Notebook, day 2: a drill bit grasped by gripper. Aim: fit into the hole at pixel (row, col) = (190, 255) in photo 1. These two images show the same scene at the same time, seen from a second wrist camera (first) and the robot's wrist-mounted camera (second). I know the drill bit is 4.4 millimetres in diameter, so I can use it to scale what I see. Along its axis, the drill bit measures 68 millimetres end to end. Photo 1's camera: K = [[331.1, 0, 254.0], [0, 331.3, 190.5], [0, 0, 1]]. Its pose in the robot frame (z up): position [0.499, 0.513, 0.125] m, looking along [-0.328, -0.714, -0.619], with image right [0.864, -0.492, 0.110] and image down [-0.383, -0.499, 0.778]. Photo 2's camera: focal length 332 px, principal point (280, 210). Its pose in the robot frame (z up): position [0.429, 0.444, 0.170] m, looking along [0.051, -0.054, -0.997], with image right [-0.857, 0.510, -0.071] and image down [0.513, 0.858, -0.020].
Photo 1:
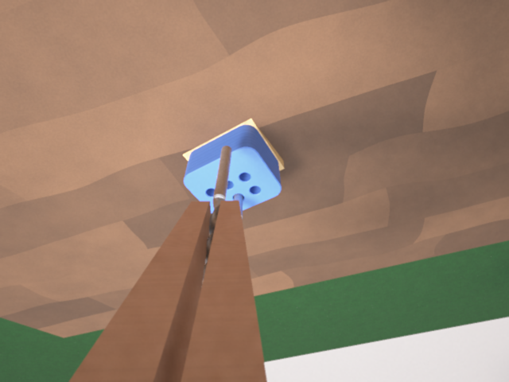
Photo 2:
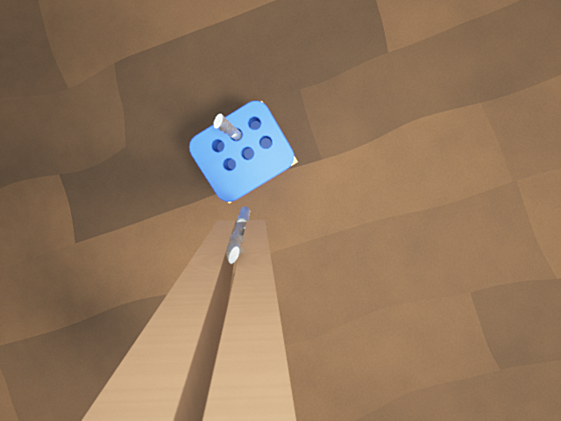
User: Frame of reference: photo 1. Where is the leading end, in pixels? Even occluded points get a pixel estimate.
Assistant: (226, 149)

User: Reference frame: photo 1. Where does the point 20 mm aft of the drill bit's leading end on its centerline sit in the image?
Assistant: (222, 179)

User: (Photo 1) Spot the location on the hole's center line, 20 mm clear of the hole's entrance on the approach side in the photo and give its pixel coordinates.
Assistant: (255, 220)

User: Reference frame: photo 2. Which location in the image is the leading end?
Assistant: (245, 211)

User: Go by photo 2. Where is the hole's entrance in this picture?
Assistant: (217, 145)

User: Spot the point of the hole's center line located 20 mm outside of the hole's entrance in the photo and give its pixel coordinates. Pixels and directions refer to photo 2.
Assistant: (209, 143)

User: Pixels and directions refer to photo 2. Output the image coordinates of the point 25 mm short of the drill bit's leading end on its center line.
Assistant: (242, 221)

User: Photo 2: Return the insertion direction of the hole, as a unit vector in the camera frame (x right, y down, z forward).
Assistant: [-0.03, -0.15, 0.99]

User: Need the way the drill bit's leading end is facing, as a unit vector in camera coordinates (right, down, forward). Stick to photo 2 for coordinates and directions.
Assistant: [-0.07, -0.15, 0.99]

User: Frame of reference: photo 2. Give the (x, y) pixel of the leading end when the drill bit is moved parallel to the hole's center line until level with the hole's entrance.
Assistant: (246, 209)

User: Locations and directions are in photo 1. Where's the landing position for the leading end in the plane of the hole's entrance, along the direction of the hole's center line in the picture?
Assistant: (227, 140)

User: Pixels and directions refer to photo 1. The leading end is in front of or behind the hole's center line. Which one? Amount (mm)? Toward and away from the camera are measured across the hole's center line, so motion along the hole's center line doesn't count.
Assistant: 28.2 mm in front

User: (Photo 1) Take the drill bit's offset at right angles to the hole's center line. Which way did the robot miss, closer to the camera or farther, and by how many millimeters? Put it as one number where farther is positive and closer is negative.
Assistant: -28.2 mm

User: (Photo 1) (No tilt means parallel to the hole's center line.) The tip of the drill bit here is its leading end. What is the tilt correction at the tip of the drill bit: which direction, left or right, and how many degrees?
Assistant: Left, 2.0°

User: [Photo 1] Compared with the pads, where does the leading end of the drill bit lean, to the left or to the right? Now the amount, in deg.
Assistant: 2.9° right
